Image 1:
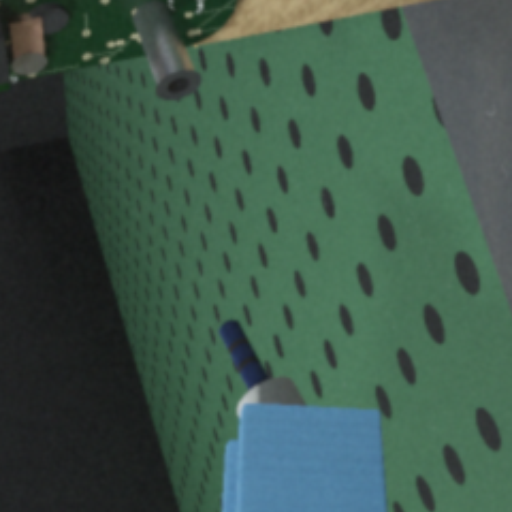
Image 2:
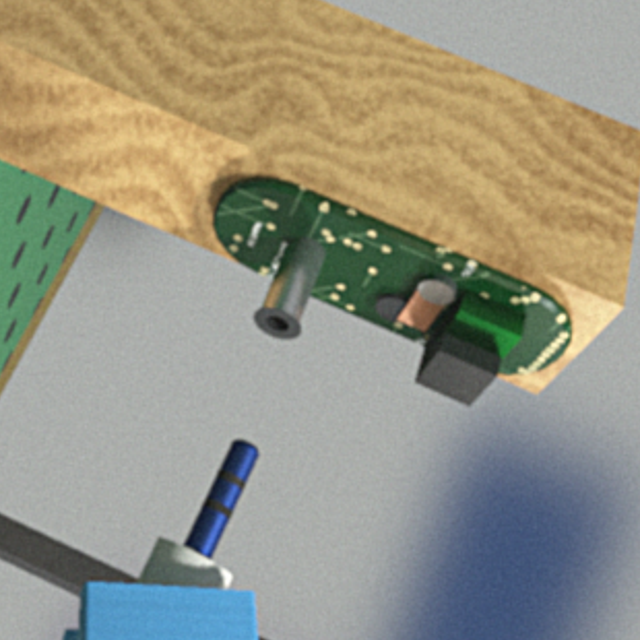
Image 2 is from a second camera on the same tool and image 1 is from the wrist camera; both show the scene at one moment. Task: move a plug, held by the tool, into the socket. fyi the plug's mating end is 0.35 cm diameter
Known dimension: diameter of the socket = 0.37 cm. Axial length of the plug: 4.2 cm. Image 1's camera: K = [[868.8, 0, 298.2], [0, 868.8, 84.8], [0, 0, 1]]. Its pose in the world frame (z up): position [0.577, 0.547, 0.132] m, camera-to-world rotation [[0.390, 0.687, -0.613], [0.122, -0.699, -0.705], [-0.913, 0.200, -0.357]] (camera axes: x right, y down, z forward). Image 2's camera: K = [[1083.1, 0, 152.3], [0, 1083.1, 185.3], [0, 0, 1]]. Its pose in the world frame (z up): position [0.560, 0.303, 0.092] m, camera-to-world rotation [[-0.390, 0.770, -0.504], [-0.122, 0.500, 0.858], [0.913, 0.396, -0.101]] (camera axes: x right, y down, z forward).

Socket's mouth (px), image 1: [178, 85]
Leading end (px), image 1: [227, 324]
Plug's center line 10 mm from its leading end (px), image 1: [254, 376]
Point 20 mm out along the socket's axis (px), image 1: [220, 193]
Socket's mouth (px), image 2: [277, 323]
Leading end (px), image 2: [247, 443]
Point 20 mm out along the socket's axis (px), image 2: [233, 435]
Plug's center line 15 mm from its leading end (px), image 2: [190, 565]
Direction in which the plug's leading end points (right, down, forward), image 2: [0.45, -0.81, 0.37]
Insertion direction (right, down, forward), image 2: [0.37, -0.70, 0.62]
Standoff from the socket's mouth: 31.5 mm
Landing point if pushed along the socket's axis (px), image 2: [322, 245]
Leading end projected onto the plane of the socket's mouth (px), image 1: [168, 159]
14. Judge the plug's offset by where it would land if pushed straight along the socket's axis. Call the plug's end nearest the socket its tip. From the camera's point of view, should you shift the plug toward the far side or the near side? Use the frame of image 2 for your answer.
The far side
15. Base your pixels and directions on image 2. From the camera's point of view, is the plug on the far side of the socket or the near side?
The near side
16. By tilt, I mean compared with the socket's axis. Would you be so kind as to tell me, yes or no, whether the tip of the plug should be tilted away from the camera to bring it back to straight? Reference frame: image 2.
Yes
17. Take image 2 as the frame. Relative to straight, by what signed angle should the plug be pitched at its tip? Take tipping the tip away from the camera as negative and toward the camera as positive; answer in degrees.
-16°
